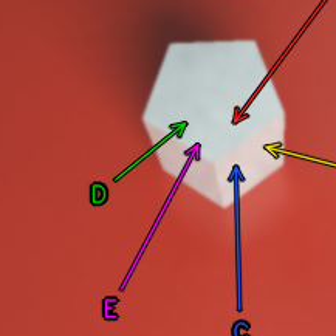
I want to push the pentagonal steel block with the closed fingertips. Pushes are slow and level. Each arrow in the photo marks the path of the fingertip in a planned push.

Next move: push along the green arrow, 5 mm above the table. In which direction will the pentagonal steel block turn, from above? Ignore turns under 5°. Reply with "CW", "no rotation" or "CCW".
CW

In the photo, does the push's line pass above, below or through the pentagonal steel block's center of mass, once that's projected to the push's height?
Above it

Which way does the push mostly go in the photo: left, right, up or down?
right
